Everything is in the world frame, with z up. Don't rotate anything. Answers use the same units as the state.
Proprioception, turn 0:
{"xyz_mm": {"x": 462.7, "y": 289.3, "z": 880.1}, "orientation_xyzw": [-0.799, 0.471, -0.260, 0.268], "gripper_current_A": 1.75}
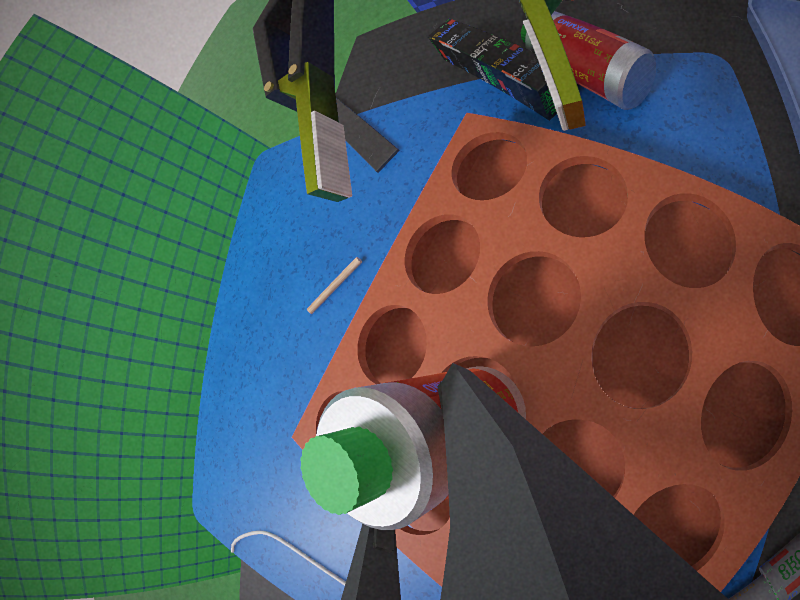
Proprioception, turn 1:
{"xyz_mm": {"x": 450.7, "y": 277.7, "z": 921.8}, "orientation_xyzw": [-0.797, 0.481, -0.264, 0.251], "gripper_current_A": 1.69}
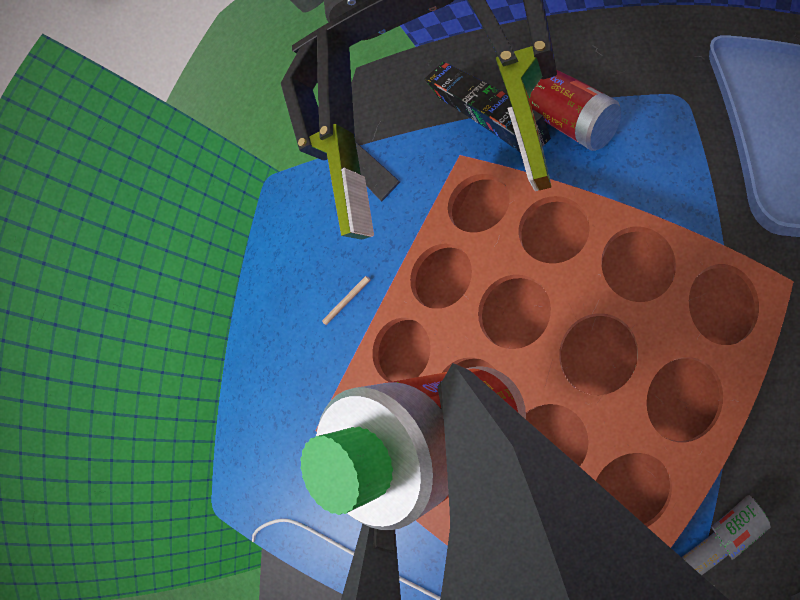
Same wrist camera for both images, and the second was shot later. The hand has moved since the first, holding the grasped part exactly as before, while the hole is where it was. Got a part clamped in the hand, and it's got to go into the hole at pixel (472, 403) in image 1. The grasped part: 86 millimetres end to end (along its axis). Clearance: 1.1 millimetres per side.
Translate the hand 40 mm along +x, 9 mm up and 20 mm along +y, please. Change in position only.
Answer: {"x": 40.0, "y": 20.0, "z": 9.0}
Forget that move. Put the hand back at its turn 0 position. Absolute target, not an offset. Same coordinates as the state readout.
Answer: {"x": 462.7, "y": 289.3, "z": 880.1}
